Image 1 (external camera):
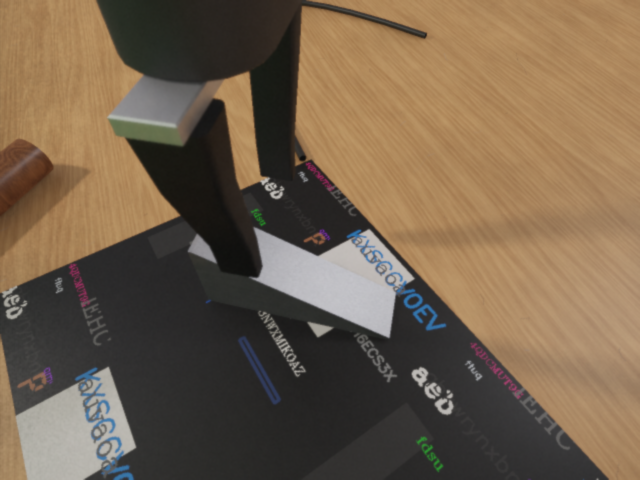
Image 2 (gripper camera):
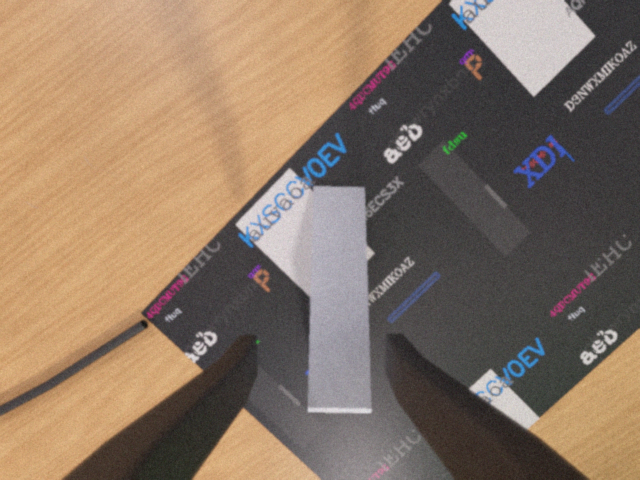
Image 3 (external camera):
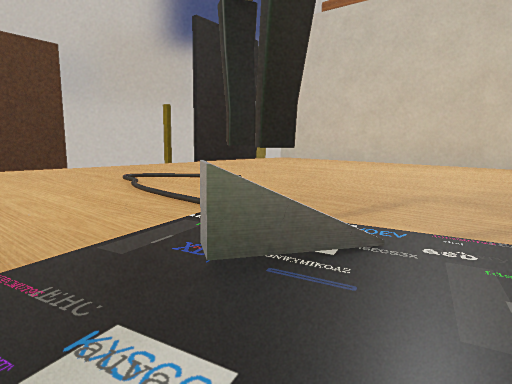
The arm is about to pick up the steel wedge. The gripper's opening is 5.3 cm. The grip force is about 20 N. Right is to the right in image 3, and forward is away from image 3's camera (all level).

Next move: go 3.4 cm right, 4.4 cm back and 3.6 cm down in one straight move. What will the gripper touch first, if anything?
The steel wedge
